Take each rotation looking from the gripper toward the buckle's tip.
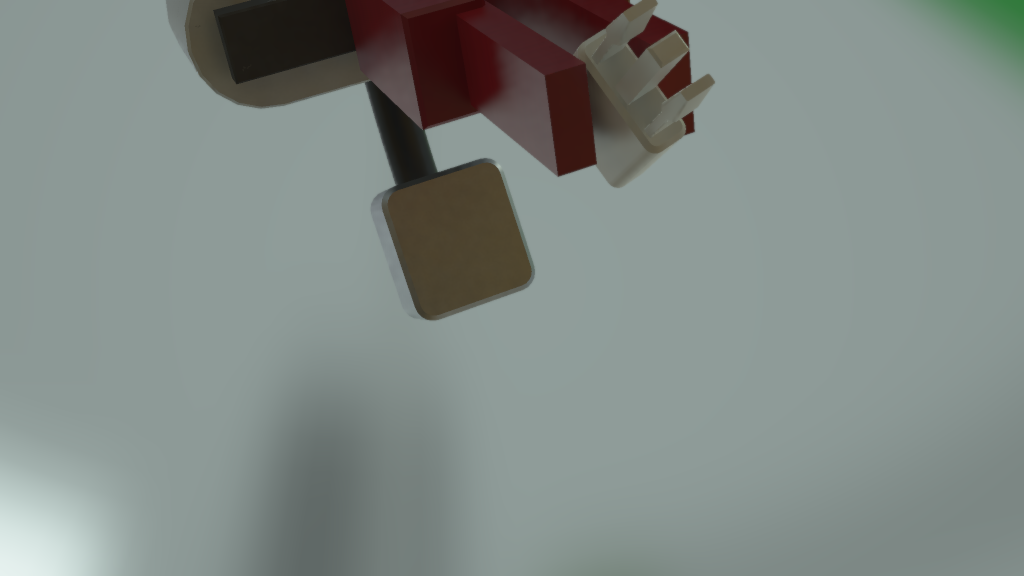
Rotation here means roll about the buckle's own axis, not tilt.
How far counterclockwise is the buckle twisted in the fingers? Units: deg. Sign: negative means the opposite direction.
-14.7
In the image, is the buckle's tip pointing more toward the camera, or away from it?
toward
